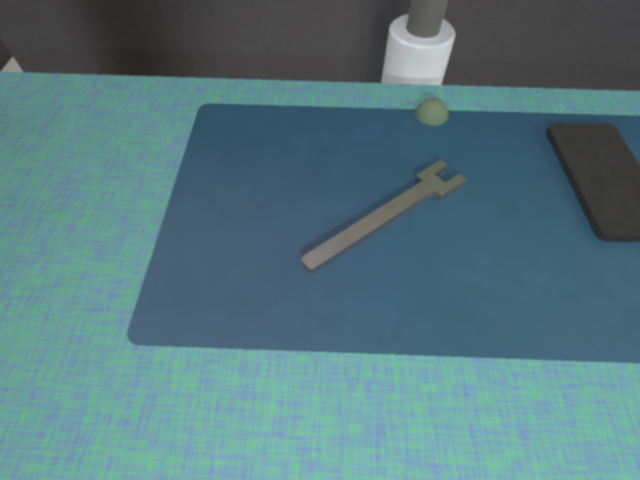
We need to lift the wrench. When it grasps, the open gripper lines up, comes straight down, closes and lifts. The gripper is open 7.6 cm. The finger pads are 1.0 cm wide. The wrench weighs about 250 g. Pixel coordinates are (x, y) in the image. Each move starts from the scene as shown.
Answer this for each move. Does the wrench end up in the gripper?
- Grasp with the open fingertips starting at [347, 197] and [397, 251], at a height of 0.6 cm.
Yes
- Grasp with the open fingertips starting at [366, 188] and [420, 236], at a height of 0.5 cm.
Yes
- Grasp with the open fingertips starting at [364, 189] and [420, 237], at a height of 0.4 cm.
Yes
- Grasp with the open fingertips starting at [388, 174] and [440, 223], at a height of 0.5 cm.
Yes
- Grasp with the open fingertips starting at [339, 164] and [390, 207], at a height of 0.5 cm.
No
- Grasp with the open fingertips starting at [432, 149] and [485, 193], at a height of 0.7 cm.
No
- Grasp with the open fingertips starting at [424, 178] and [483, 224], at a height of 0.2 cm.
No
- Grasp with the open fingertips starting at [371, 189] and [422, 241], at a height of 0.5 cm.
Yes
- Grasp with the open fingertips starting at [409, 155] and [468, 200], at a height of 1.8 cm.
No
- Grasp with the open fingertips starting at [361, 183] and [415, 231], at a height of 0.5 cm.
Yes
